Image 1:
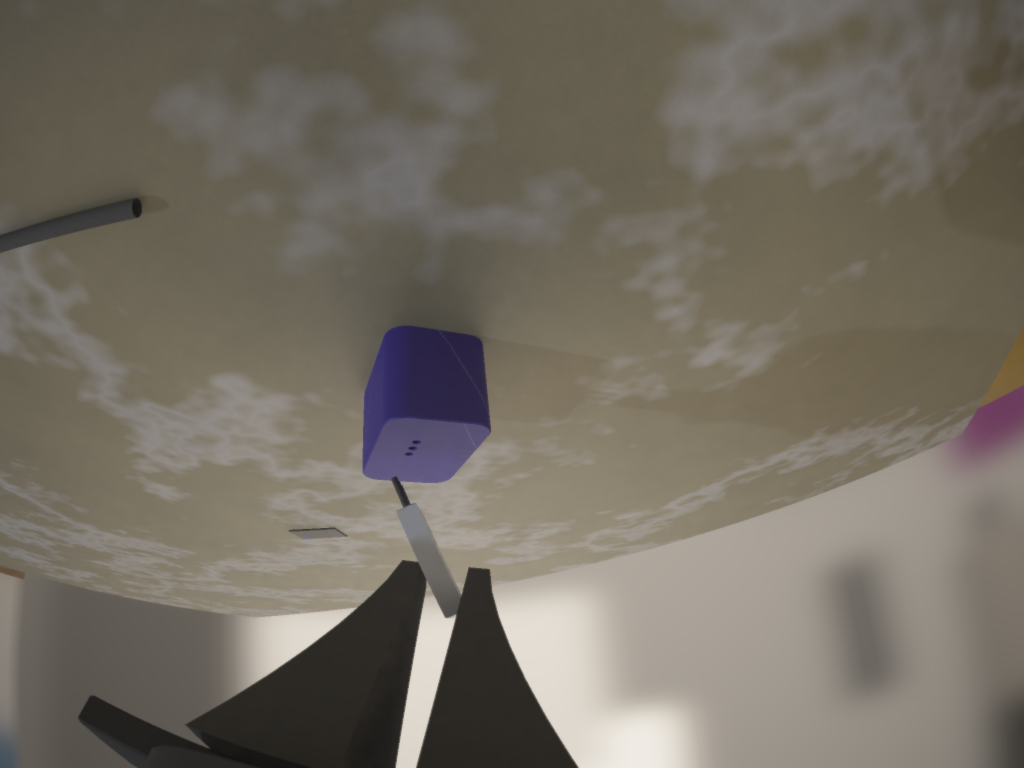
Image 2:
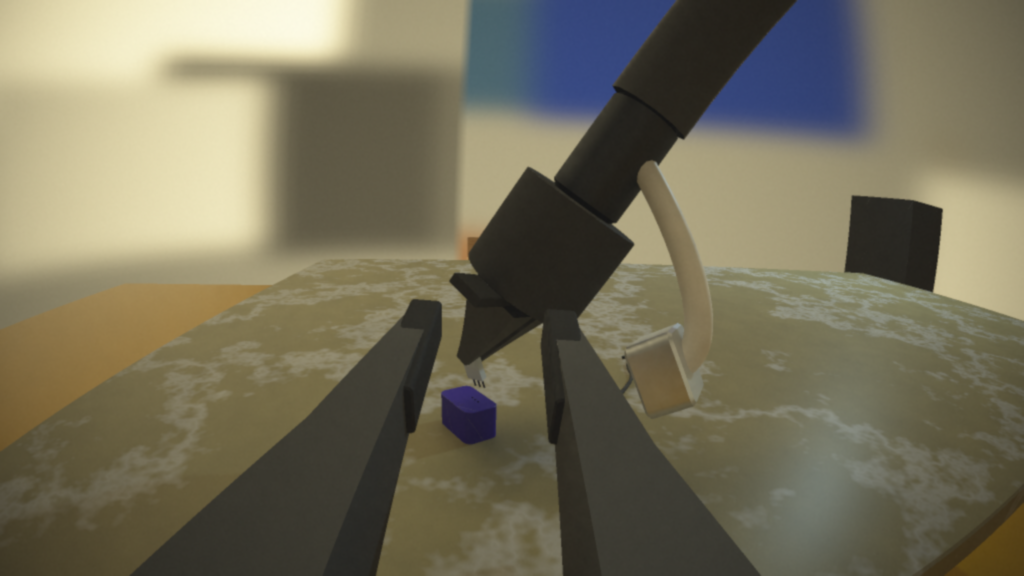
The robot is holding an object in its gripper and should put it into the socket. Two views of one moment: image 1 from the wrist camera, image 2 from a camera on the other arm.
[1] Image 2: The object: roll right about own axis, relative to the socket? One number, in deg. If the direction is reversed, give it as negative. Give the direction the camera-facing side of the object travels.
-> 23
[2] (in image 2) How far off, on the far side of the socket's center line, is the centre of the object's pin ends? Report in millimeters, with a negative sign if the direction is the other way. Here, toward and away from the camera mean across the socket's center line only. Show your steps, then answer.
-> Image 2: leading end at (480, 386), socket at (475, 399)
Image 1: leading end at (396, 482), socket at (412, 448)
Let g be the gap along the axis, d the offset away from image 2's camera, and s the offset to the right in image 2
s ≈ 3.1 mm
In image 2 it looks 8.4 mm out along the axis: 0.9 g + 0.44 d = 8.4
In image 1 it looks -3.7 mm across the axis (right is positive): -0.72 d - 0.69 s = -3.7
Solving: g = 8.3 mm, d = 2.2 mm
Answer: 2.2
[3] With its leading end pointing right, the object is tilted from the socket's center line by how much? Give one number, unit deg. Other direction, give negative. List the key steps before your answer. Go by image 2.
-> Leading end at (480, 386)
10 mm back along its center line: (476, 374)
If it were straight, that would be at (480, 372)
The difference has a component of 4.0 px left
At about 1.58 px/mm, that's 4.0 / 1.58 = 2.5 mm
Its tail end leans asin(2.5 / 10) = 14° that way, so its leading end points right
Answer: 14
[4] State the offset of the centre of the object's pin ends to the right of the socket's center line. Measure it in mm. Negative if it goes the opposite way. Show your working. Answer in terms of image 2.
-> Leading end at (480, 386), socket at (475, 399)
Gap along the axis ≈ 8.4 mm
Pushed straight in, it lands at (479, 398)
Its miss has a component of 4.8 px right
Scale that way ≈ 1.55 px/mm
Offset = 4.8 / 1.55 = 3.1 mm
Answer: 3.1
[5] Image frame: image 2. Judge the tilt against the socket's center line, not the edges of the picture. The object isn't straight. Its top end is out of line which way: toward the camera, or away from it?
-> toward
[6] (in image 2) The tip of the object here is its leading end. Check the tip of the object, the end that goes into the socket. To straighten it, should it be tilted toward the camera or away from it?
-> Toward the camera
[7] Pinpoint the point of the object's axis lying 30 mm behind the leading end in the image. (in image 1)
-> (455, 608)
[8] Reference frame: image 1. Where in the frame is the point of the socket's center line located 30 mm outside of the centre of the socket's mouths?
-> (418, 580)
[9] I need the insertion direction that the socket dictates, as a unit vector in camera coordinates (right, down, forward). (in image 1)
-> [-0.11, -0.86, 0.49]
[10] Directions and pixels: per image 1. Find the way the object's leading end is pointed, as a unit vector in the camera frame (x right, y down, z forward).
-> [-0.45, -0.81, 0.39]
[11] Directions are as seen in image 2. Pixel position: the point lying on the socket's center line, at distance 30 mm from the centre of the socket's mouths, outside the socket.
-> (475, 356)
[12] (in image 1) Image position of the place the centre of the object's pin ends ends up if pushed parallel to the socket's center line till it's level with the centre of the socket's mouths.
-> (396, 447)
